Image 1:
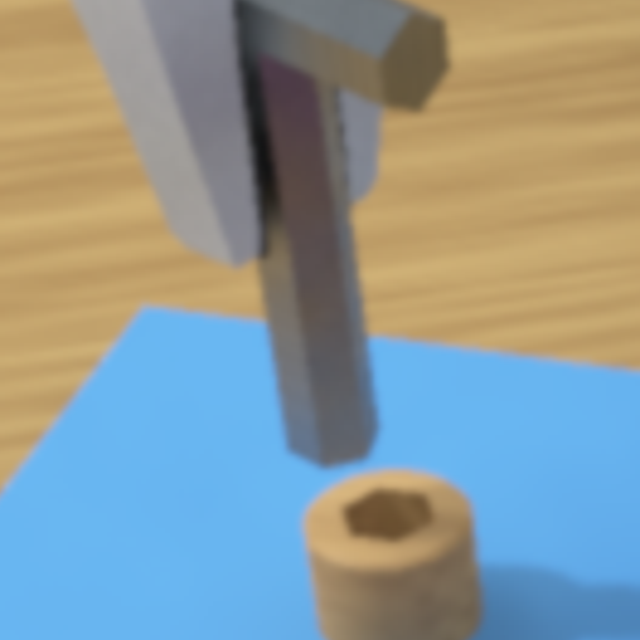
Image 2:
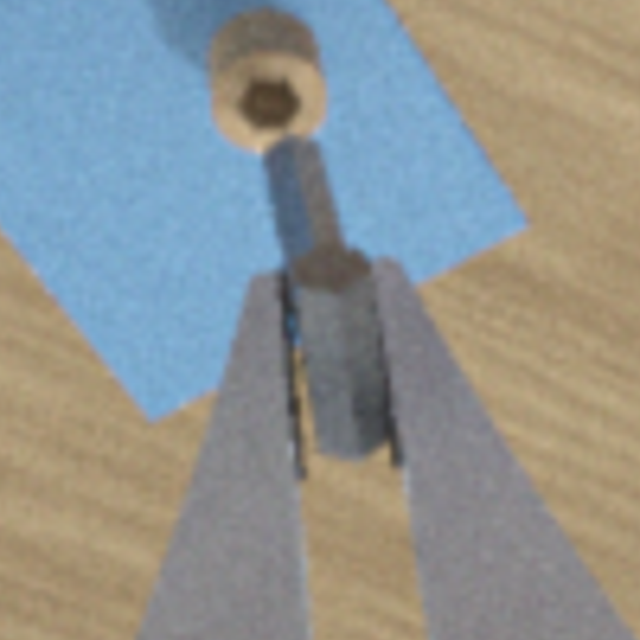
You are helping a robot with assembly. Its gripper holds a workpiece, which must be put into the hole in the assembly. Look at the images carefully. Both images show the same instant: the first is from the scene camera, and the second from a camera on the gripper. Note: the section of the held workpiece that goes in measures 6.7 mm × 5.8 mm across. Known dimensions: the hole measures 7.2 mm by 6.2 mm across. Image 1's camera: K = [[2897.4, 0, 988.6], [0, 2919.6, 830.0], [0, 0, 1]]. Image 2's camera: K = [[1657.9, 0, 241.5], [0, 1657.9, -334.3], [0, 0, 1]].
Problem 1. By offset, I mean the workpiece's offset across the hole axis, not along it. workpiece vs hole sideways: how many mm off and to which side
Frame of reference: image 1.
3 mm, left
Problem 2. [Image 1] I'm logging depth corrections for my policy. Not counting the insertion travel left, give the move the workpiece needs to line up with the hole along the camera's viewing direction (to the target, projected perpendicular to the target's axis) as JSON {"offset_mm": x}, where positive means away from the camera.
{"offset_mm": -1}
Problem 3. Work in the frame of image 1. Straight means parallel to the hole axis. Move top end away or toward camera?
away
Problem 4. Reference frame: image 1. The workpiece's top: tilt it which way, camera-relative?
Away from the camera.
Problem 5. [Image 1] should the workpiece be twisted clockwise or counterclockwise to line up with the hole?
counterclockwise
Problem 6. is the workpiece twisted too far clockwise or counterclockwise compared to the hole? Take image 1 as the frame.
clockwise
